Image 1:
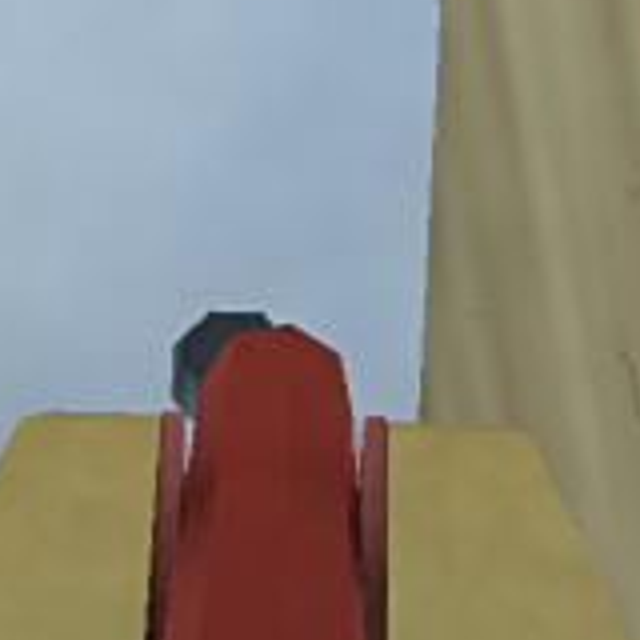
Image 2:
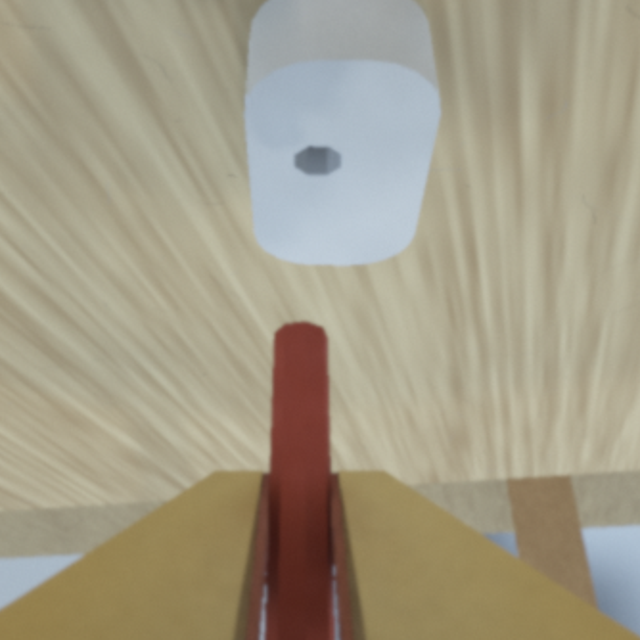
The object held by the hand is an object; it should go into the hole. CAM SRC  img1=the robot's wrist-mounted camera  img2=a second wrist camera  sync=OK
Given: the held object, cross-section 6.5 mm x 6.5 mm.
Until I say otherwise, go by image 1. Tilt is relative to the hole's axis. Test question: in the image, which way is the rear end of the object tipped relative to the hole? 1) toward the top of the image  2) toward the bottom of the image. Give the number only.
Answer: 2

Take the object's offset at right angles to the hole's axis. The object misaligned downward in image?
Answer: No

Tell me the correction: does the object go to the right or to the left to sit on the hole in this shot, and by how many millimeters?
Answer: To the left, 2.4 millimeters

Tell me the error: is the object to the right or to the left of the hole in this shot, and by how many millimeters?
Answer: To the right, 2.4 millimeters
